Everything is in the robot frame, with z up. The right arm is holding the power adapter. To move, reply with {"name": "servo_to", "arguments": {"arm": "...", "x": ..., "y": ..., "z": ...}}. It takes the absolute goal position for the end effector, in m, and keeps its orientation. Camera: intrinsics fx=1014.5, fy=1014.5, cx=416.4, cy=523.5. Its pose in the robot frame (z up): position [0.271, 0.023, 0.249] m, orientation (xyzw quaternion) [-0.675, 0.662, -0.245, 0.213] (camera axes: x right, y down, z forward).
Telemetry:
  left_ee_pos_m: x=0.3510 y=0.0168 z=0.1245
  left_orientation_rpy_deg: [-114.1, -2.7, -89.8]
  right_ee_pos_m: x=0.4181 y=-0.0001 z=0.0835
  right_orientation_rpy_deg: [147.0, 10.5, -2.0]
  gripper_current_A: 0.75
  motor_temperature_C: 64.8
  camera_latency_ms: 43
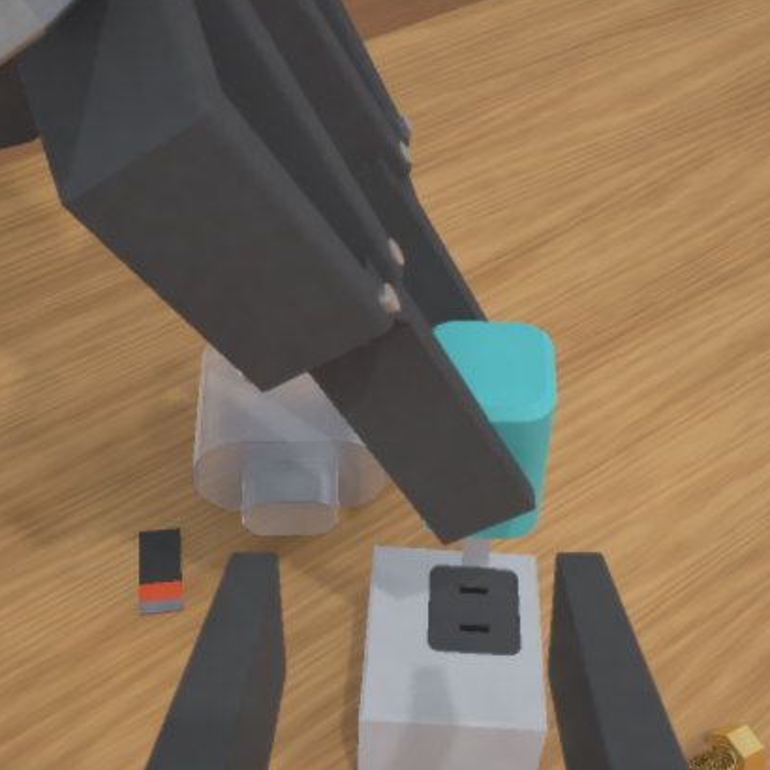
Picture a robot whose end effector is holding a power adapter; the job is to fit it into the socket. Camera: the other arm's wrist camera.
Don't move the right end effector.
{"name": "servo_to", "arguments": {"arm": "right", "x": 0.4181, "y": -0.0001, "z": 0.0835}}
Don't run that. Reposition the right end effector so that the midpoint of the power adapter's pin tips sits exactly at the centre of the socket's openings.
{"name": "servo_to", "arguments": {"arm": "right", "x": 0.4124, "y": -0.0015, "z": 0.0630}}
